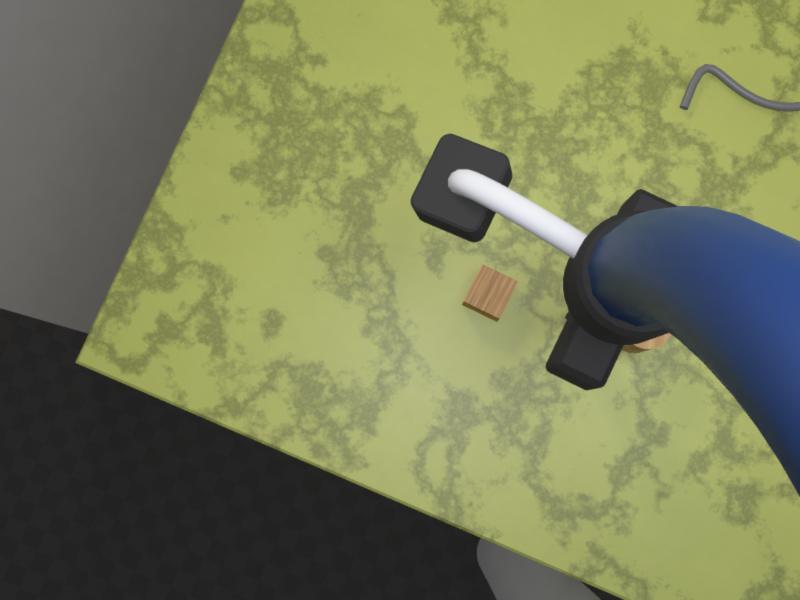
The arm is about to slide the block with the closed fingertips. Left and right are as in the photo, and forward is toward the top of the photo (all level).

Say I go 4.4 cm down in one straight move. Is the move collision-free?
No.
